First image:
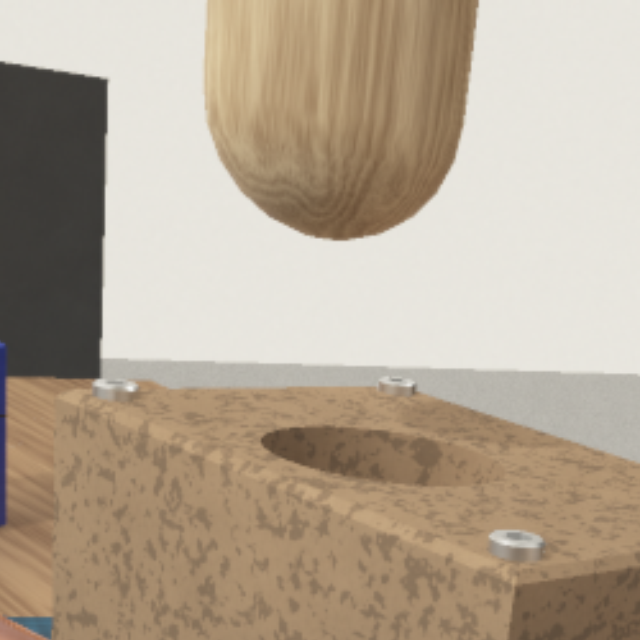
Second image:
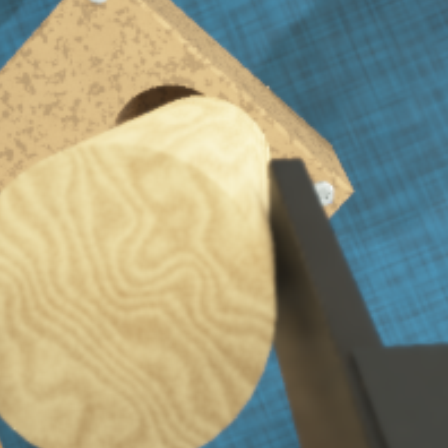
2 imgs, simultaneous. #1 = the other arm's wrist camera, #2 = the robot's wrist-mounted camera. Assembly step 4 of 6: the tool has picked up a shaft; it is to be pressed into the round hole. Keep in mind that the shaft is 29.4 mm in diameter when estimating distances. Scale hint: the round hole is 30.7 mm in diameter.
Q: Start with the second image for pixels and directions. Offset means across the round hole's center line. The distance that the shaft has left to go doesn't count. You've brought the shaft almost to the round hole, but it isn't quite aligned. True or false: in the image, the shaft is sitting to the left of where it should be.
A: False
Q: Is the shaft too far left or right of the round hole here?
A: right
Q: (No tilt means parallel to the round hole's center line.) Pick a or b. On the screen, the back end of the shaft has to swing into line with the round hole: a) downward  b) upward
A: a
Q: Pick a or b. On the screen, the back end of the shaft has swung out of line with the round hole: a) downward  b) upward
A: b
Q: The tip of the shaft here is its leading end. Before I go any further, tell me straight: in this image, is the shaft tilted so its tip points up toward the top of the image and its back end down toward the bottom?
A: No
